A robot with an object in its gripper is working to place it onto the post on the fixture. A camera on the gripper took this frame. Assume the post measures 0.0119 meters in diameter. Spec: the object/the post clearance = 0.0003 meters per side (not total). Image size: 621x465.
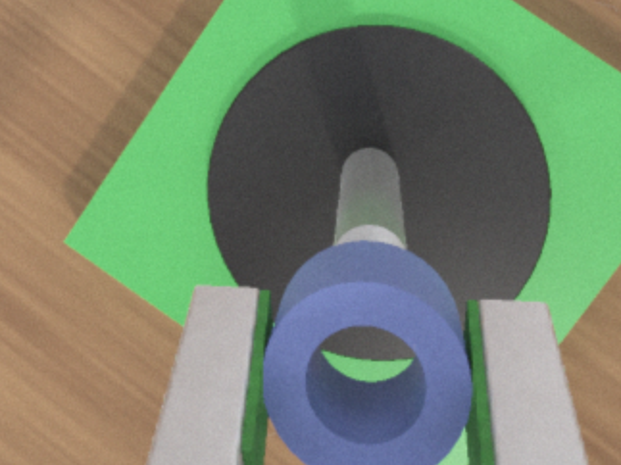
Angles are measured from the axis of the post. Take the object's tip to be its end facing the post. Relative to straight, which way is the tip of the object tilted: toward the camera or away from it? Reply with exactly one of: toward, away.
away
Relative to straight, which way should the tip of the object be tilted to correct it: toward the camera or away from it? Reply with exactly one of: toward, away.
toward
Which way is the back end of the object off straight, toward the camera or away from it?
Toward the camera, by 2°.
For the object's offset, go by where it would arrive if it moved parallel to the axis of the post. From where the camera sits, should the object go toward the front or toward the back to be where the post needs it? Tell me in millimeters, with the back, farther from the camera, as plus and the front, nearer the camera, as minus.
+5.0 mm
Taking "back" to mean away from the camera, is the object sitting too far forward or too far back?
too far forward
